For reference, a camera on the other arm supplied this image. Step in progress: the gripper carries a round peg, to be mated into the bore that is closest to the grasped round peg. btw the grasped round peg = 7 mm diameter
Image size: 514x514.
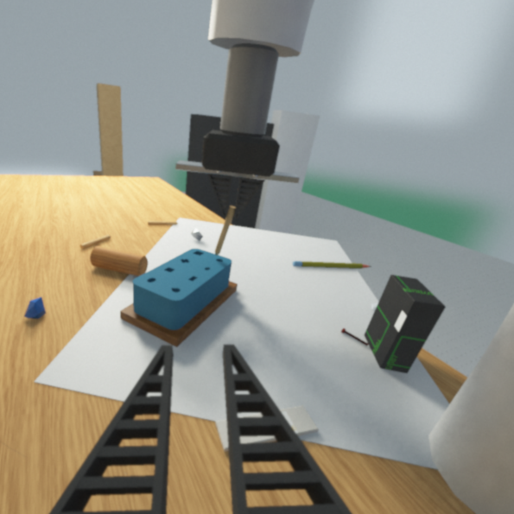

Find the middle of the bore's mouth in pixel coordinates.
(219, 260)

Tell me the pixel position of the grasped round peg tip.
(216, 255)

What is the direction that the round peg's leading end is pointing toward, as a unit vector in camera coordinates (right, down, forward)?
[-0.28, 0.84, 0.46]

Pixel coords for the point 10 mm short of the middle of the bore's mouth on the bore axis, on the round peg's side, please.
(220, 252)

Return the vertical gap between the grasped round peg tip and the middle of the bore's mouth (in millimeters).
5.7 mm

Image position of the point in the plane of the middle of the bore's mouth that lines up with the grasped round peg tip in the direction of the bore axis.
(215, 259)

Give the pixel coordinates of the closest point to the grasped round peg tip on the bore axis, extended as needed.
(220, 255)
